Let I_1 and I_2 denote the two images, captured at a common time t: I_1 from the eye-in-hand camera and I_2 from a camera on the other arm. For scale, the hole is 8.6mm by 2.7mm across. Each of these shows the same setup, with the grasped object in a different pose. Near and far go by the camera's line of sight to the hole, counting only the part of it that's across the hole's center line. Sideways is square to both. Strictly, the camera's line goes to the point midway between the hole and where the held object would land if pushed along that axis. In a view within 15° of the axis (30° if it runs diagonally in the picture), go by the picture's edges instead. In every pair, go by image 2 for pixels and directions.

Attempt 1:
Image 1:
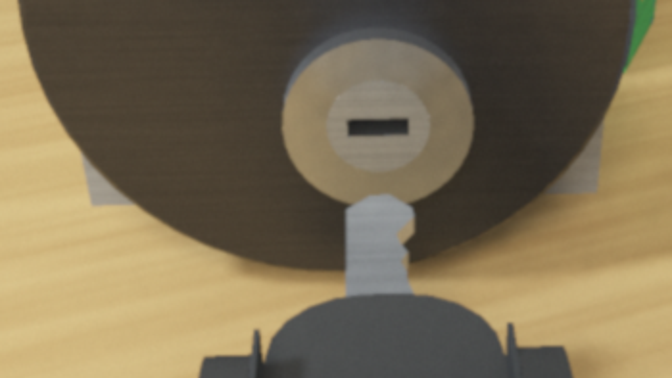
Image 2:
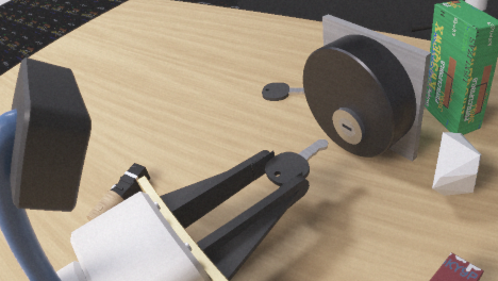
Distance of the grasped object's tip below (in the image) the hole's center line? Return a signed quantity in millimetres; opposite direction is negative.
0.0
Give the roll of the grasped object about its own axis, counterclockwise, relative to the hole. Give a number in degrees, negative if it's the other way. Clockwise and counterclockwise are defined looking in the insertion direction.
0.0
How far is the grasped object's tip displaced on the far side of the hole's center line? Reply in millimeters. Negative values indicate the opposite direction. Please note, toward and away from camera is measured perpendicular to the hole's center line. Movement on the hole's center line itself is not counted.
0.0
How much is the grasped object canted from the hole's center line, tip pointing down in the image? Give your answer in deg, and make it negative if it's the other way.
0.0
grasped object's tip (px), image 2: [326, 141]

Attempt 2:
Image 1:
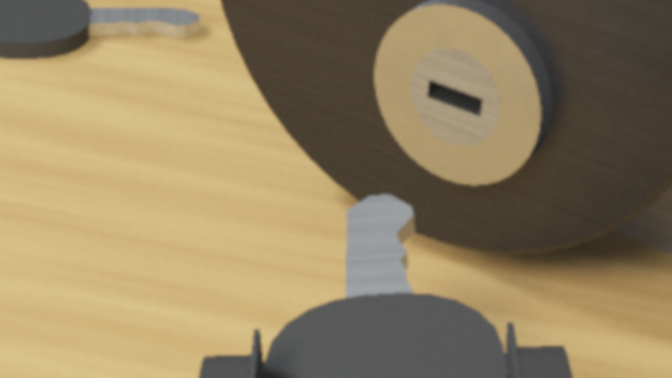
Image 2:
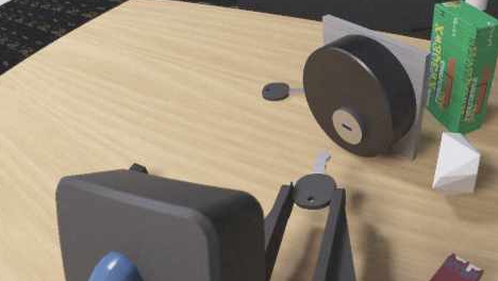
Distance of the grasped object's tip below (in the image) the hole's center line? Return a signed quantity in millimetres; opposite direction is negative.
5.1
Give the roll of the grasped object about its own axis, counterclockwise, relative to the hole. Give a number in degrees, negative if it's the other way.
8.0
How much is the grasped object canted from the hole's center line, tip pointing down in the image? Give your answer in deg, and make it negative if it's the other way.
-25.5
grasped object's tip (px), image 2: [325, 151]

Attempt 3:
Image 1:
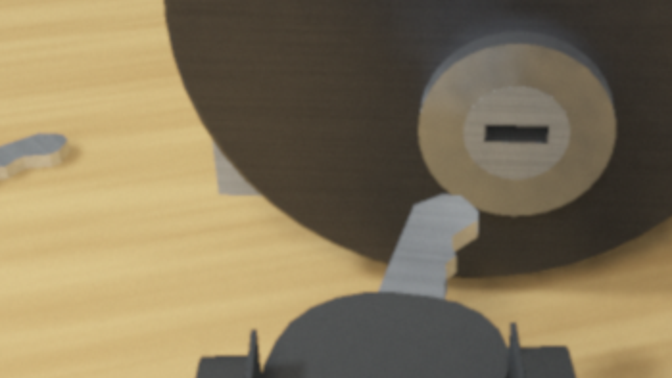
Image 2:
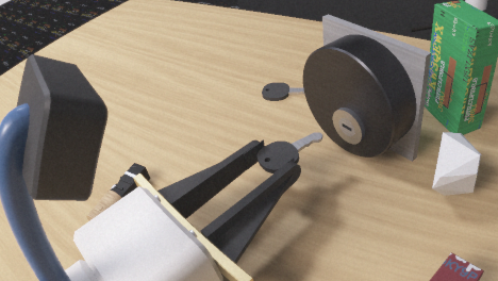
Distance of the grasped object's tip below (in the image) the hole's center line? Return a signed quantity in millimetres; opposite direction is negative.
-5.4
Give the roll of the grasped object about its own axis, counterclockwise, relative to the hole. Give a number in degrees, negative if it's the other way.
1.9
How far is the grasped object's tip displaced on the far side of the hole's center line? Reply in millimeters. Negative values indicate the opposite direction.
5.8
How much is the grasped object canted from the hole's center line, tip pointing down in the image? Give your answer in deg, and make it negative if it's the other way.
6.9
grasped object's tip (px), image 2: [321, 134]

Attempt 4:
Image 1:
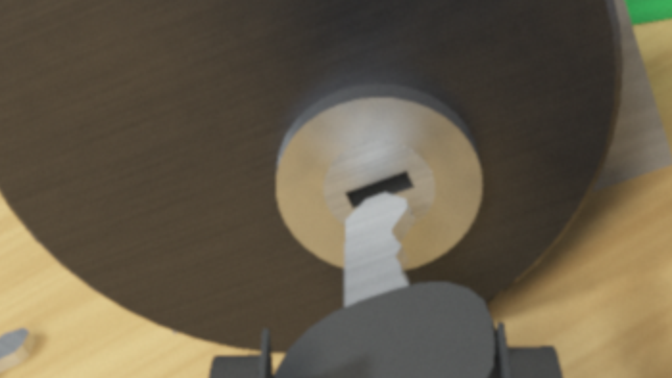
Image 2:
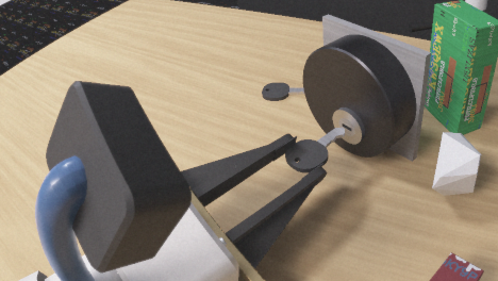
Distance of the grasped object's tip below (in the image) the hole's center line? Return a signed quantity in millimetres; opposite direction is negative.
0.0
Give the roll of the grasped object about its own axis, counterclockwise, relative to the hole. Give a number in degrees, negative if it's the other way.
0.0
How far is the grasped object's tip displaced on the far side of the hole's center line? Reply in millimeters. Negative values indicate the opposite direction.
0.0
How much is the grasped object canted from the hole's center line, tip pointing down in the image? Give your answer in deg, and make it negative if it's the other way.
-0.1
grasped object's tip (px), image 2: [343, 129]

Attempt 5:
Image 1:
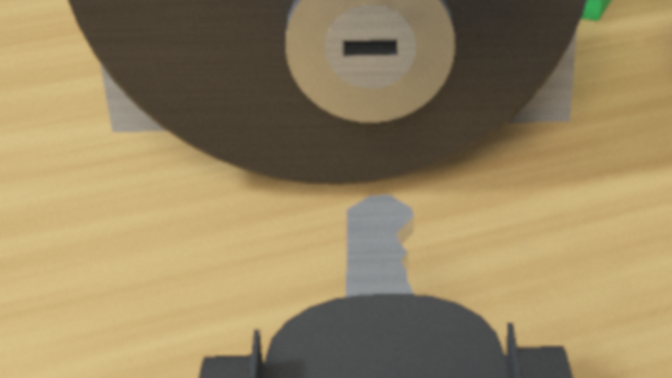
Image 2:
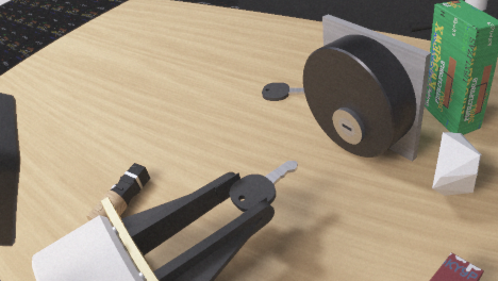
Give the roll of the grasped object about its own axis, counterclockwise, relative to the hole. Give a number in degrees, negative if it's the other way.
0.0
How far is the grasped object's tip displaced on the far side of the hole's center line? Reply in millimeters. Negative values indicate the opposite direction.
-1.4
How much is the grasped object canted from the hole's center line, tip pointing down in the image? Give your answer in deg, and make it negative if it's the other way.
0.0
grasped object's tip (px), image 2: [296, 162]
